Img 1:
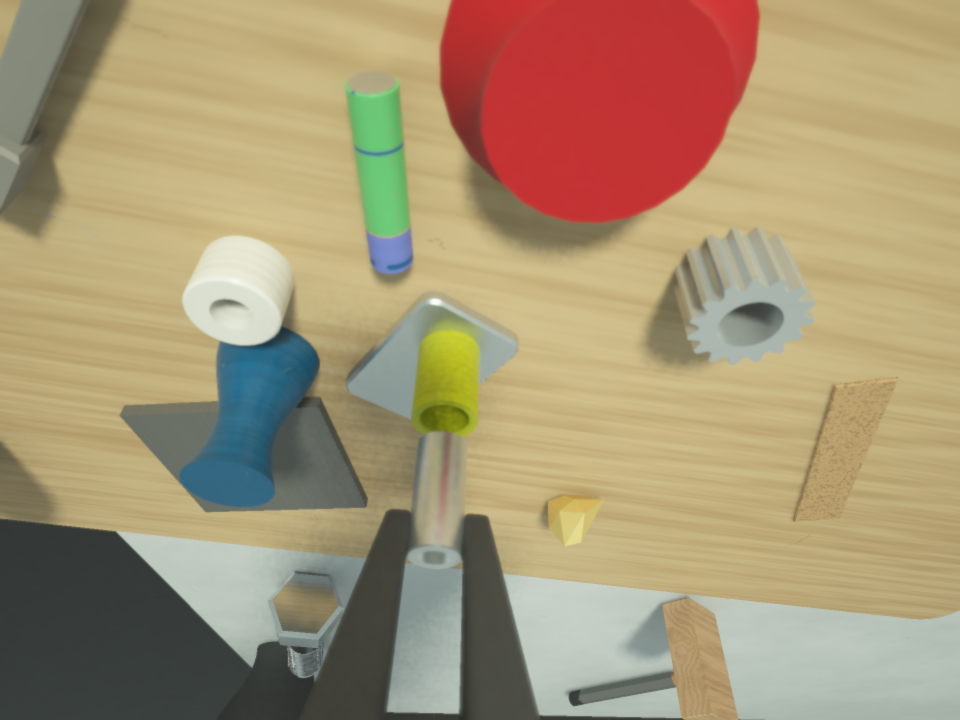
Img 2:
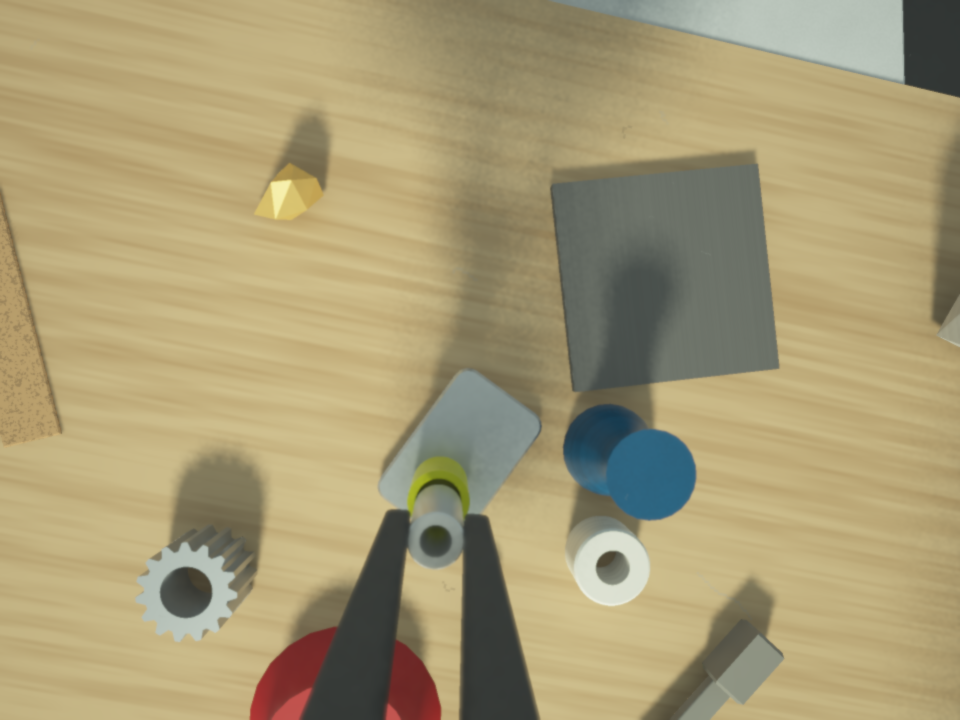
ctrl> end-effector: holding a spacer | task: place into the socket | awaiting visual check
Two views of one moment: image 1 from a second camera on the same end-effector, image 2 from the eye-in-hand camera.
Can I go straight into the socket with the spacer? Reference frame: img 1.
Yes. It's lined up and straight, so guide it straight in.
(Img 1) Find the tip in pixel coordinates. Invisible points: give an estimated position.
[442, 445]
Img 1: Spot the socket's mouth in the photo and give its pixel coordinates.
[444, 420]
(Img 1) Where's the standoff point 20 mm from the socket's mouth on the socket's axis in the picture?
[439, 489]
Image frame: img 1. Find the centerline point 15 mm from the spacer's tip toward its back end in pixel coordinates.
[438, 499]
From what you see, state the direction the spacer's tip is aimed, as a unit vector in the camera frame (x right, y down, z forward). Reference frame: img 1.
[0.02, -0.75, 0.66]
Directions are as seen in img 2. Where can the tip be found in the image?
[438, 508]
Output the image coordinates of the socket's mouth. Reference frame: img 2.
[438, 501]
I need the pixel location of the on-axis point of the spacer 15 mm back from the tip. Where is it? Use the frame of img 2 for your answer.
[437, 523]
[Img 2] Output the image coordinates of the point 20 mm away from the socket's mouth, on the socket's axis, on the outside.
[437, 520]
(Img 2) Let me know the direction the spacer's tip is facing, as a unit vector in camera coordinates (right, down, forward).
[-0.05, 0.00, 1.00]
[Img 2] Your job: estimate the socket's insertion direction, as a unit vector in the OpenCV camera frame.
[-0.05, -0.01, 1.00]
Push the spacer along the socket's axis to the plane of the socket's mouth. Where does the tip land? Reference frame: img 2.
[438, 501]
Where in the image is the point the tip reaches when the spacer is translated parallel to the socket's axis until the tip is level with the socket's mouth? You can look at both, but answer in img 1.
[444, 420]
